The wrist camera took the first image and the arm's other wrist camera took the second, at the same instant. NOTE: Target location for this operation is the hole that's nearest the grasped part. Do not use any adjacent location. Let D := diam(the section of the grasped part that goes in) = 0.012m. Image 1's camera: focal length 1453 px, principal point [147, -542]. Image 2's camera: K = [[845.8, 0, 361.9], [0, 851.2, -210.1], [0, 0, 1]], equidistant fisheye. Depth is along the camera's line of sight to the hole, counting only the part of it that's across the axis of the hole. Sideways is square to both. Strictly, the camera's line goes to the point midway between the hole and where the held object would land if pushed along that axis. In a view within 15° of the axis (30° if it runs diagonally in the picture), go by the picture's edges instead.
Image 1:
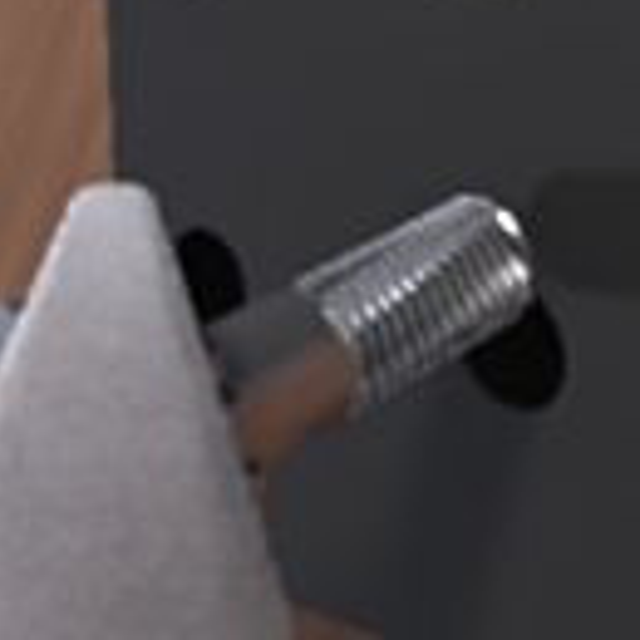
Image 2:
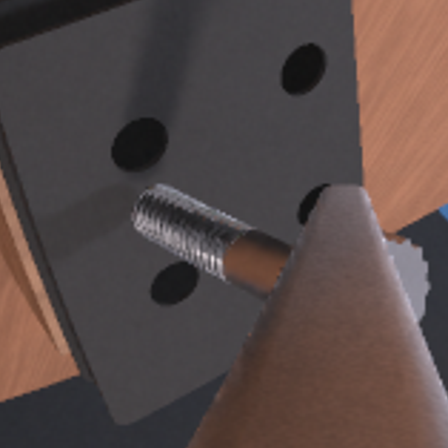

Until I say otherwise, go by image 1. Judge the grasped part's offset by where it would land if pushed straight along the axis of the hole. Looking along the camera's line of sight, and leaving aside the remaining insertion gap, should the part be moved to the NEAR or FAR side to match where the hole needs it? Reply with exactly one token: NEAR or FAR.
FAR
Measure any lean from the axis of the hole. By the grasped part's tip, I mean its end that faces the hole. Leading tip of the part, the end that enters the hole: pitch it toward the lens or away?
Away
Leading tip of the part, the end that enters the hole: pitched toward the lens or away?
Toward the lens
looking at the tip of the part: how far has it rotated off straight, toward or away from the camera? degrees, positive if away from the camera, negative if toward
-13°
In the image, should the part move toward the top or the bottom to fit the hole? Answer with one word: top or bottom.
bottom
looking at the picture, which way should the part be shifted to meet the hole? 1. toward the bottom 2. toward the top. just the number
1
